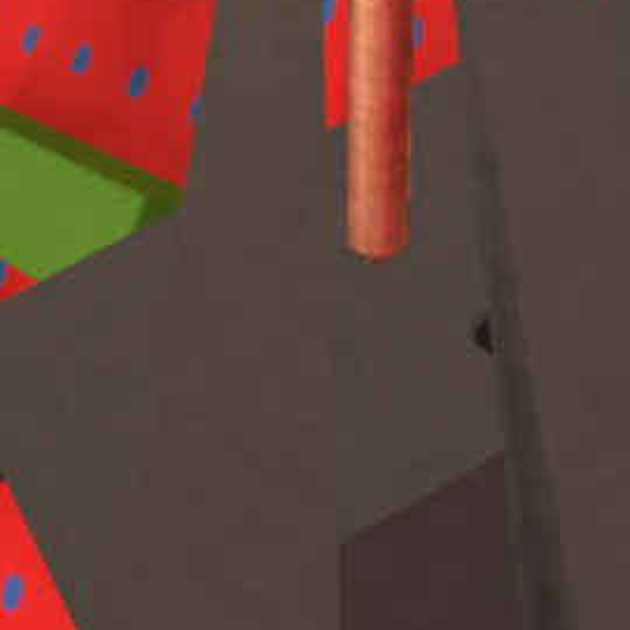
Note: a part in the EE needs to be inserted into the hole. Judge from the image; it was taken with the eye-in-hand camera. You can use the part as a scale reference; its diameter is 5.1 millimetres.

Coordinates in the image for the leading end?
(377, 262)
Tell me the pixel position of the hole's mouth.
(505, 327)
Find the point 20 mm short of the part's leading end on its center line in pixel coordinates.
(380, 78)
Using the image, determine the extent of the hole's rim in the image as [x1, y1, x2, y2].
[474, 304, 537, 351]
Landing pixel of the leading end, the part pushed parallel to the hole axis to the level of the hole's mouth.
(433, 441)
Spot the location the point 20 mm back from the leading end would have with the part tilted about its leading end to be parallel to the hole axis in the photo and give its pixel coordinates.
(321, 84)
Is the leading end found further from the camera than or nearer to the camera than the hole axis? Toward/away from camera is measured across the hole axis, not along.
Nearer
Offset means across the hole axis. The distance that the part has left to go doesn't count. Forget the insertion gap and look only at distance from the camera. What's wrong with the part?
Too close to the camera.
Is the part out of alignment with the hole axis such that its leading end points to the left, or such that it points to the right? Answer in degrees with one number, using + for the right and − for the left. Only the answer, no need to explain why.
-13.3
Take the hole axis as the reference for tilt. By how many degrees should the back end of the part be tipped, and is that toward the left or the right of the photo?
13.3°, toward the left.
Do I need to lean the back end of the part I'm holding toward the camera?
No.
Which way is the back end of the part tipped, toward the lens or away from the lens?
Toward the lens
